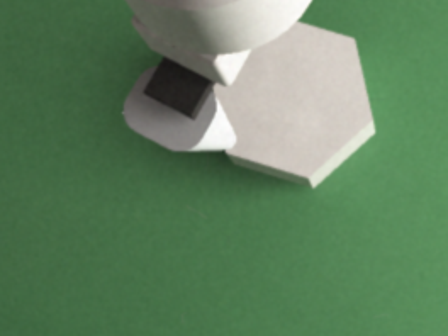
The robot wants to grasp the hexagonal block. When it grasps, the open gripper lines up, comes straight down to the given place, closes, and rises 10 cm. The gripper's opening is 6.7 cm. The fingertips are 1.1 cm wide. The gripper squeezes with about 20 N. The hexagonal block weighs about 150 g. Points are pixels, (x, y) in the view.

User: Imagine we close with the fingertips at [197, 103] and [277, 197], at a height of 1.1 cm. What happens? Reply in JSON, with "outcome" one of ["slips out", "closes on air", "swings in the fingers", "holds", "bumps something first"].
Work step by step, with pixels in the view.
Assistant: Way in: clear.
The fingers overlap it by 2.2 cm from their tips.
They meet a corner or a slope.
That's too steep for friction to hold.
Answer: {"outcome": "slips out"}
